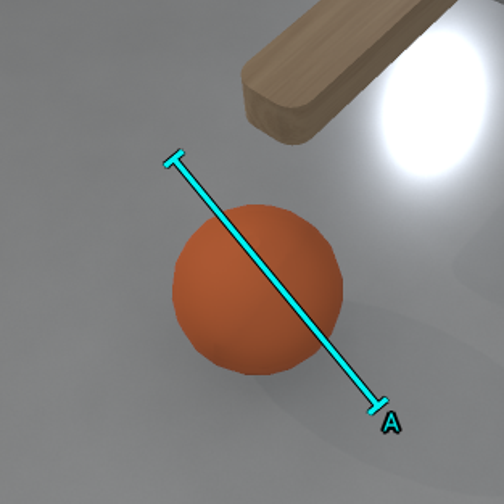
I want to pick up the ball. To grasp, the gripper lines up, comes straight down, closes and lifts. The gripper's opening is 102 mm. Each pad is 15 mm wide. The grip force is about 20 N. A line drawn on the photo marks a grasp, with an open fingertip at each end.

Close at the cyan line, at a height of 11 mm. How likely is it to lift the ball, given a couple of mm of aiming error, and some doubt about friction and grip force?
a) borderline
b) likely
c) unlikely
b
